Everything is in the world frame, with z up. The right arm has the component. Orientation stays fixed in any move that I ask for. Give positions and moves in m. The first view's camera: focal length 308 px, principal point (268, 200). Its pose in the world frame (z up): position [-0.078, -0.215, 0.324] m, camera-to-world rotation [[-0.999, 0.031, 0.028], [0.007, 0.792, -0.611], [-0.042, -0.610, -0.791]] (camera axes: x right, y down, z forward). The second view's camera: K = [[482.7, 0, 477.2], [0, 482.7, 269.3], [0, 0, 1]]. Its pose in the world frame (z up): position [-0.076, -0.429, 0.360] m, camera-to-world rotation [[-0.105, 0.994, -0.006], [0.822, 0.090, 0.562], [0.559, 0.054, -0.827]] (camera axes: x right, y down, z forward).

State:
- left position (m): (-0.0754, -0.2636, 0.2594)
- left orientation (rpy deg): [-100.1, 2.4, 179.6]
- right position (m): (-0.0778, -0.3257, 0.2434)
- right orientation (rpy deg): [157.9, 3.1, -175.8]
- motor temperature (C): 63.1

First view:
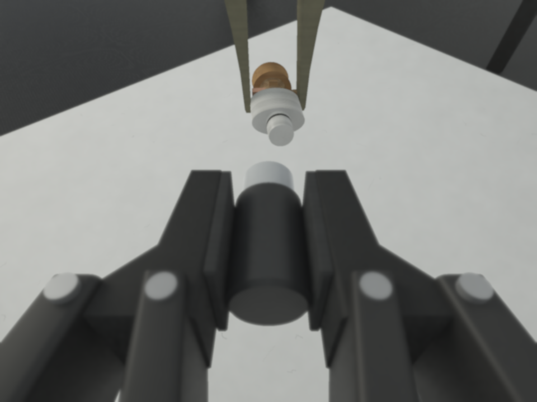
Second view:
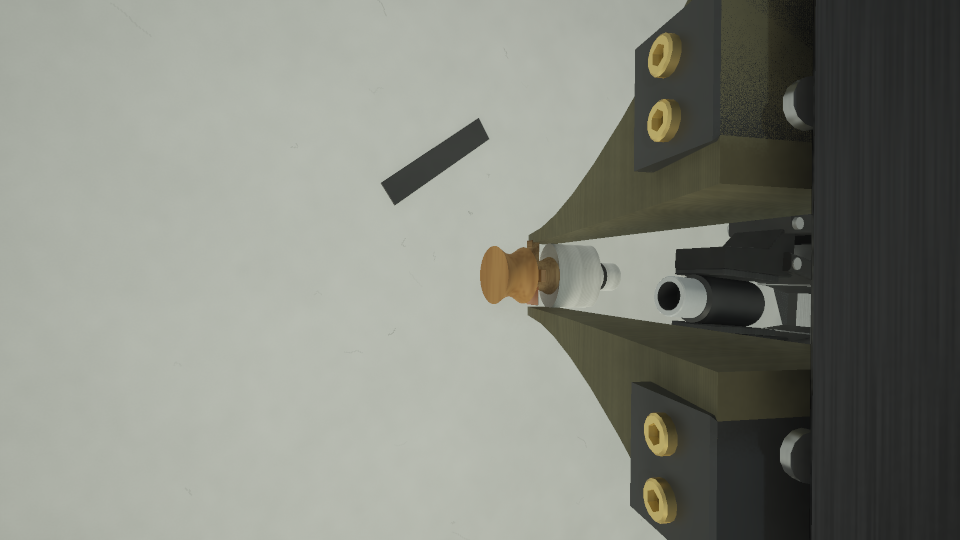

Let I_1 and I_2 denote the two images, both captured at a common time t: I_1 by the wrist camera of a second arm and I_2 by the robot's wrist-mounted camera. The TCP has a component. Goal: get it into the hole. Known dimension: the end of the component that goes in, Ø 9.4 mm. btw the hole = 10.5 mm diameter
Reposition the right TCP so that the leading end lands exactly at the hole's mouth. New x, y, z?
(-0.0732, -0.3003, 0.2483)
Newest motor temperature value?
63.1 C
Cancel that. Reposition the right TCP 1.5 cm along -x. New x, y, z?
(-0.0928, -0.3257, 0.2434)
